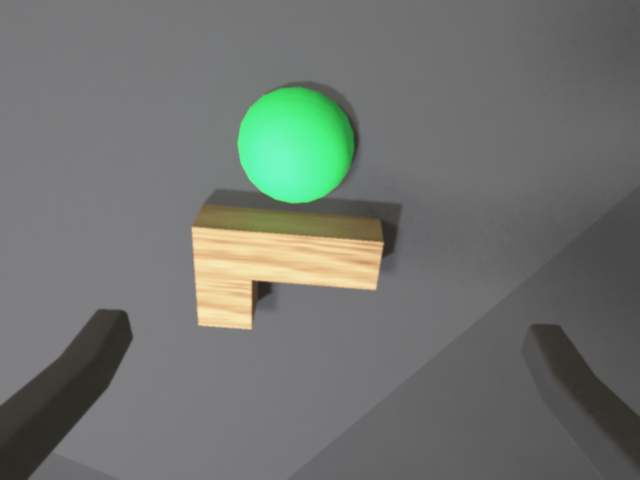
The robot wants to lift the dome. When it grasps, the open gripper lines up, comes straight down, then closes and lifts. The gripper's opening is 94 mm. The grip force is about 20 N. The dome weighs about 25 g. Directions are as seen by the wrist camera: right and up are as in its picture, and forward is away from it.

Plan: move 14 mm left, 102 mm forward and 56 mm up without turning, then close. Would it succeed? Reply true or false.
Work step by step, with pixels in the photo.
Open fingertips: [185, 159] and [398, 166]
Their height above the table: 22 mm
Way in: clear.
The fingers overlap it by 6 mm from their tips.
They meet a corner or a slope.
That's too steep for friction to hold.
Answer: false
